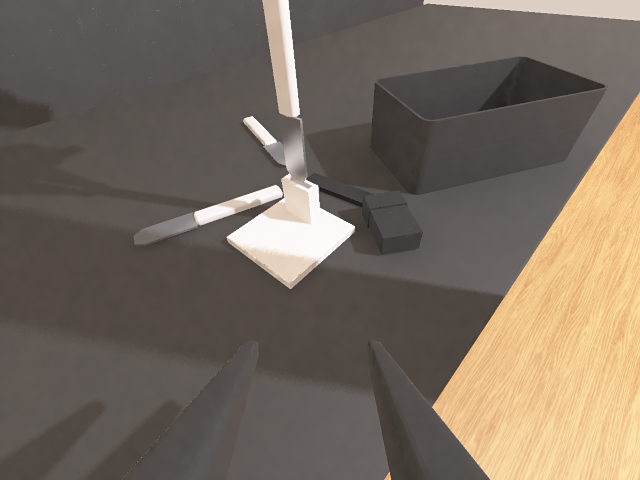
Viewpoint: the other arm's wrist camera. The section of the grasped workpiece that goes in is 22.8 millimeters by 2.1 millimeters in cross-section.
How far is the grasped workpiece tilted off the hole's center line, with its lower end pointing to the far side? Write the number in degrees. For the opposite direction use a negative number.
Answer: 0

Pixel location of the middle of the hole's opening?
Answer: (299, 181)

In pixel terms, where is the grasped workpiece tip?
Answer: (297, 180)

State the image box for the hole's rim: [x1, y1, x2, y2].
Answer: [286, 175, 312, 189]

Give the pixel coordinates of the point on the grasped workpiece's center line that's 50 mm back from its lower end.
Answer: (290, 123)

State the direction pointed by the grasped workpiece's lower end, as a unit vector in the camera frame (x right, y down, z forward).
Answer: [0.05, 0.70, 0.71]

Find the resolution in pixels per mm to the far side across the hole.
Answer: 0.7

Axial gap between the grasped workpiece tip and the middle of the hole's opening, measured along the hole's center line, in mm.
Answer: 1.5 mm

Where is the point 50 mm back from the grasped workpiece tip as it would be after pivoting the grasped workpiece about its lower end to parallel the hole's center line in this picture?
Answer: (290, 123)

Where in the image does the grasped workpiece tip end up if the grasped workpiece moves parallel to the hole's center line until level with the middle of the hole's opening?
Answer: (298, 181)
